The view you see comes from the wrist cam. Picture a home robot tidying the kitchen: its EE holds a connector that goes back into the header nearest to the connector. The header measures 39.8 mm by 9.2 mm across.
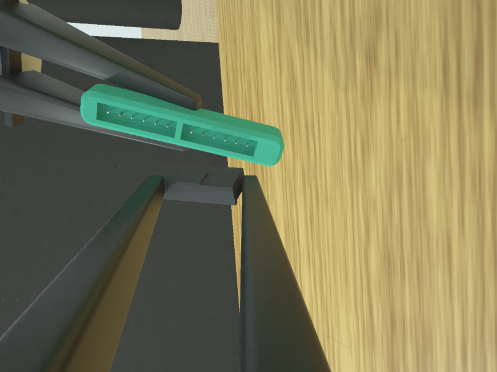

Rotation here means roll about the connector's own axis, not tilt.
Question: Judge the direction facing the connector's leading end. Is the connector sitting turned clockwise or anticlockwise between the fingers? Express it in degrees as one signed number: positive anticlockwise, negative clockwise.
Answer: -9

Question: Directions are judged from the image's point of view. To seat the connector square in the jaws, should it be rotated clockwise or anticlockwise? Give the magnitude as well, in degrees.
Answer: 9 degrees clockwise

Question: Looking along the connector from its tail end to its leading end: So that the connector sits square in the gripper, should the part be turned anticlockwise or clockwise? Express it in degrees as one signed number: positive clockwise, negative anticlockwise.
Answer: 9

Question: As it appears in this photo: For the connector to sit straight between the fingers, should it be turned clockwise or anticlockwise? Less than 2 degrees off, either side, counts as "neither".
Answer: clockwise
